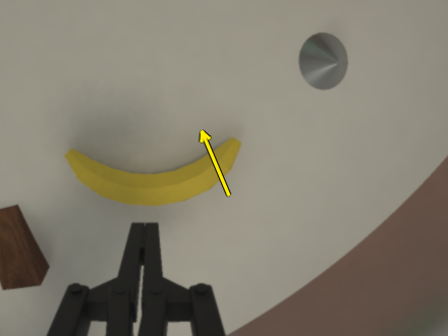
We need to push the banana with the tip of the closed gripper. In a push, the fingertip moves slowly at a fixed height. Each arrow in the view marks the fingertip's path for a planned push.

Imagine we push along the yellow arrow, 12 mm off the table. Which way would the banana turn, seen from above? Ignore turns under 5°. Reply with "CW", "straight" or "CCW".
CCW
